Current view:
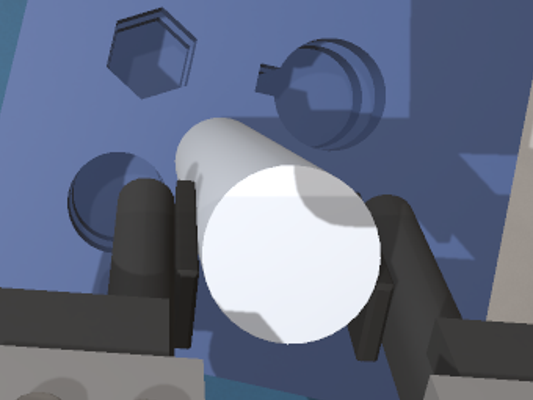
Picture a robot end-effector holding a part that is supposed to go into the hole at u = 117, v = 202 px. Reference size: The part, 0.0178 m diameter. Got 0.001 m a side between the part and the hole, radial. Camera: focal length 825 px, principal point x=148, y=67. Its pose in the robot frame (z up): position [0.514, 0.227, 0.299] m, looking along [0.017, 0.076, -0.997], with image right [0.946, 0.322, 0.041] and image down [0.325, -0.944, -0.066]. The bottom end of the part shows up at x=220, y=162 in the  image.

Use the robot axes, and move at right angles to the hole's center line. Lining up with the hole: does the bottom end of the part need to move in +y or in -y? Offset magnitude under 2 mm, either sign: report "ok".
-y

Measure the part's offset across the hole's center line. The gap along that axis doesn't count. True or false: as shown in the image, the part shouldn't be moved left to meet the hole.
False

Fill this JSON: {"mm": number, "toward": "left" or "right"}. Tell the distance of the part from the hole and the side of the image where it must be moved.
{"mm": 20, "toward": "left"}

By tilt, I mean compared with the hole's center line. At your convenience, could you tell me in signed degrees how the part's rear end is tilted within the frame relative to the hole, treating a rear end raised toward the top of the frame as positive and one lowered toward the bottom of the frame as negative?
-4°

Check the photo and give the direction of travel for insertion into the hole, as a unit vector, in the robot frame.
[0.00, 0.00, -1.00]

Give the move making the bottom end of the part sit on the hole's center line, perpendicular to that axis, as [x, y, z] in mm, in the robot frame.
[-16.6, -13.8, 0.0]

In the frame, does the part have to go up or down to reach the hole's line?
It has to go down in the frame.

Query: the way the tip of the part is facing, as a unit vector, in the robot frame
[0.02, 0.07, -1.00]
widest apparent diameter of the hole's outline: 102 px
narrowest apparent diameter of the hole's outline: 100 px
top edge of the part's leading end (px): x=220, y=117
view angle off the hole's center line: 6°
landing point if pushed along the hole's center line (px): x=219, y=162
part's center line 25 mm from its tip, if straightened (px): x=239, y=170
